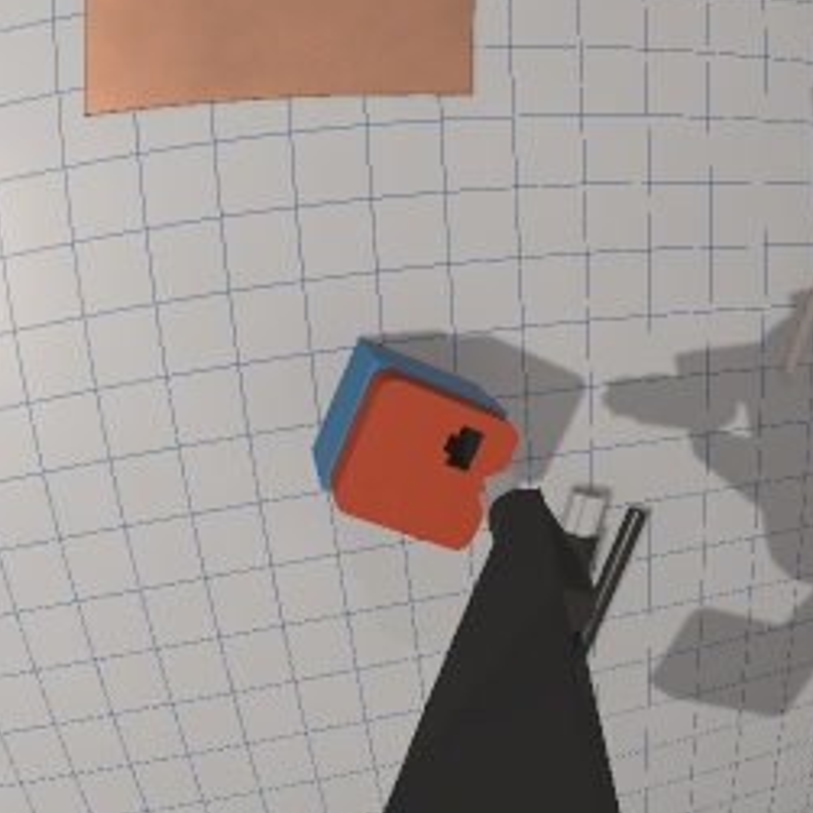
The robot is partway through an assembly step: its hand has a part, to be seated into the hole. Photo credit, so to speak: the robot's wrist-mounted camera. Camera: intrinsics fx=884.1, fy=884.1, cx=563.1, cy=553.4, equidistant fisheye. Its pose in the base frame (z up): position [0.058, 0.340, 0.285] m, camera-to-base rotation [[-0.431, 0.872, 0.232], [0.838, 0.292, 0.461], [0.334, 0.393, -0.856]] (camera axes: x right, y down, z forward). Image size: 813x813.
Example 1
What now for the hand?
Tilt the part's tail end 5 degrees up in the image, pivoting on its leading end. Twist it 42 degrees clockwise, as seen from its tail end. Shift the part 0.5 mm left and 0.8 mm up in the image. Then slide it straight in.
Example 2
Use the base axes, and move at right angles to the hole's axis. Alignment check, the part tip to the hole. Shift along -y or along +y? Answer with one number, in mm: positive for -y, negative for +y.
0.8
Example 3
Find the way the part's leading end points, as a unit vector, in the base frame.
[-0.09, -0.01, -1.00]
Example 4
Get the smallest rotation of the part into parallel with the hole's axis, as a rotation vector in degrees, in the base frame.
[1, -5, 0]
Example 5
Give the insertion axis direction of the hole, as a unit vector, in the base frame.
[0.00, 0.00, -1.00]
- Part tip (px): [502, 494]
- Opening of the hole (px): [465, 448]
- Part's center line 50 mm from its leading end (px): [566, 602]
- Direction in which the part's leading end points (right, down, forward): [-0.31, -0.47, 0.83]
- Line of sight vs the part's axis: 29 degrees
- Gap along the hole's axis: 35.6 mm
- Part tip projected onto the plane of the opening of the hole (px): [466, 451]
